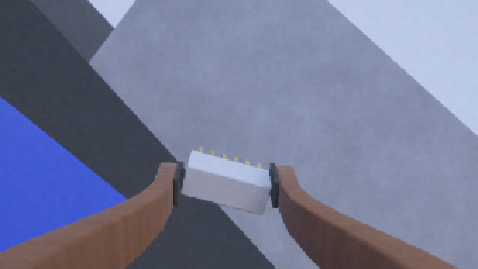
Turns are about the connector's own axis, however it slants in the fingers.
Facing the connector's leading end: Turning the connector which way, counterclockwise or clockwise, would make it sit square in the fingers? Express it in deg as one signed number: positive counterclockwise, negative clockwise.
-14
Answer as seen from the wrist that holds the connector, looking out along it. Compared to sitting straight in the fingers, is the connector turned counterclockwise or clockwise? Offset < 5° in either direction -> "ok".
clockwise
